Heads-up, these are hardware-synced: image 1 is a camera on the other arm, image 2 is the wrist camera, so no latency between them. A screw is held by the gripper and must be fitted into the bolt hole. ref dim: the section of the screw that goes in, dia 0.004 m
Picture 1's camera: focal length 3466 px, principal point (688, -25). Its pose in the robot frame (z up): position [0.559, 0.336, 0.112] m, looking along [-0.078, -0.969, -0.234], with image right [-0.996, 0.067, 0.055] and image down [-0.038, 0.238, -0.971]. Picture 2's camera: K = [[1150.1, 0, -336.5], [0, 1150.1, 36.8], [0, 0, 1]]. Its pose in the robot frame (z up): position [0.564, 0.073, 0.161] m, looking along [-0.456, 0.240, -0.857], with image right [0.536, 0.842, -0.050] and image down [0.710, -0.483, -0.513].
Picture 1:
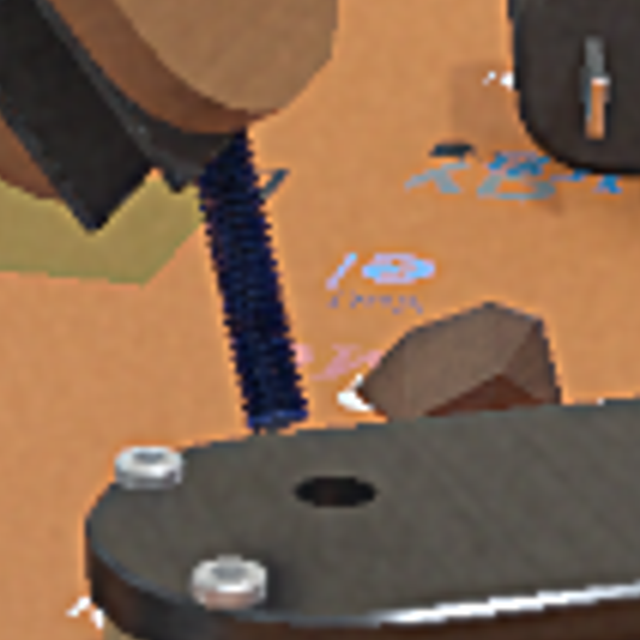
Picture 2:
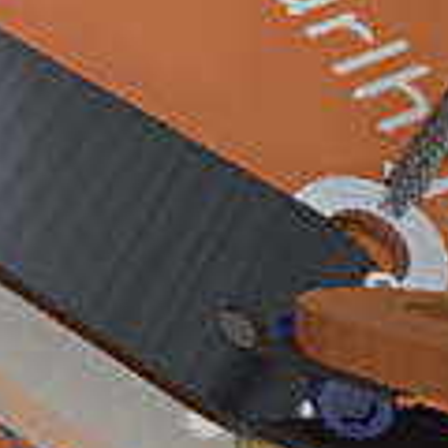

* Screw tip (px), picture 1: (278, 424)
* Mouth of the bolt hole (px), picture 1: (335, 492)
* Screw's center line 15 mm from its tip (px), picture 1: (227, 181)
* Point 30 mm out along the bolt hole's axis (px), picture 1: (351, 1)
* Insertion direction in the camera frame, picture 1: [-0.06, 0.97, 0.23]
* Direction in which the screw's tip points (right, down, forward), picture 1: [0.24, 0.93, -0.28]
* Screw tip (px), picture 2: (297, 329)
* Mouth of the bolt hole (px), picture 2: (244, 324)
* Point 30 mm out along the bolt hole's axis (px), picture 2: (375, 222)
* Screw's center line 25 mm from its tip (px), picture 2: (351, 399)
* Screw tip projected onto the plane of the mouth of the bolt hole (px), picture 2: (279, 342)
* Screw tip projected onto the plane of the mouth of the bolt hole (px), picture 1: (276, 500)
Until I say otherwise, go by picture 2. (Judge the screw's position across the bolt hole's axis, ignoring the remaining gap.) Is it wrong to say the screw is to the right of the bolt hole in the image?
No
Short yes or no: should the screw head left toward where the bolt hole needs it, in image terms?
Yes
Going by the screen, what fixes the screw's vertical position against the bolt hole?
Bring it higher
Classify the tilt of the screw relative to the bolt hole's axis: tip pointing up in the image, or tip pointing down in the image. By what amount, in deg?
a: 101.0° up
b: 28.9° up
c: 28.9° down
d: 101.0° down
b
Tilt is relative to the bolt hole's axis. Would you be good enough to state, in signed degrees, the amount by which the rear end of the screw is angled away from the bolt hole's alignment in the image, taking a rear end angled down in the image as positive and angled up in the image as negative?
+28.9°
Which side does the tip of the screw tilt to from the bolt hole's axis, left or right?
Right
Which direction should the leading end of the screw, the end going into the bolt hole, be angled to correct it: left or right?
left
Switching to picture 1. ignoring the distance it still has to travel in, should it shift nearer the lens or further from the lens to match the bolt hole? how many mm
further from the lens, 1 mm
